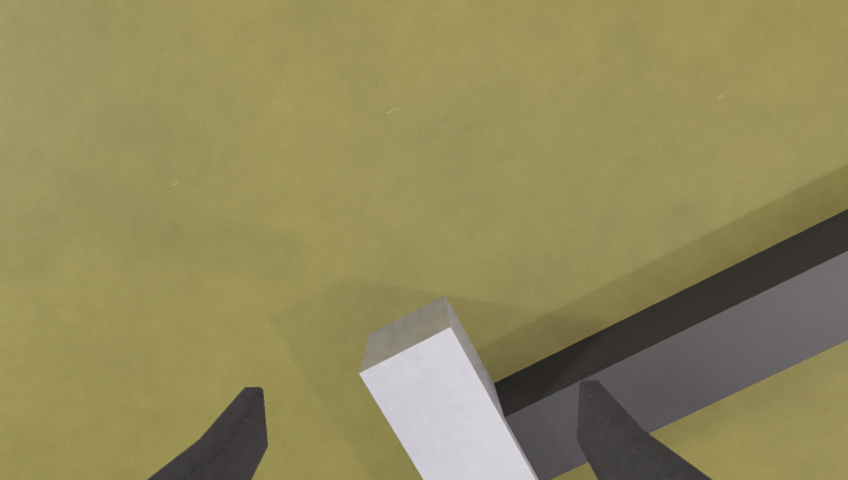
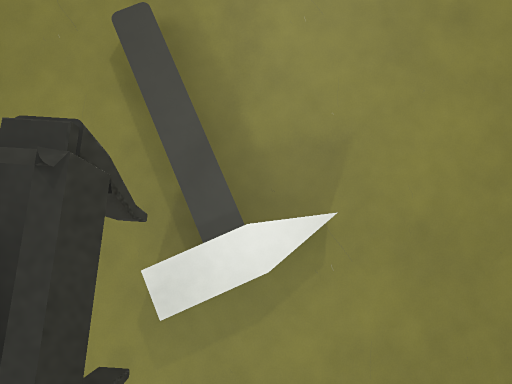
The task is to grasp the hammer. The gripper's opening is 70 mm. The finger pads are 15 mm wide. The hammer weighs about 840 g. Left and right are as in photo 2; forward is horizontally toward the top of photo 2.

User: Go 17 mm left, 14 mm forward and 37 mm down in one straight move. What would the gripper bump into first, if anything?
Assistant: Nothing
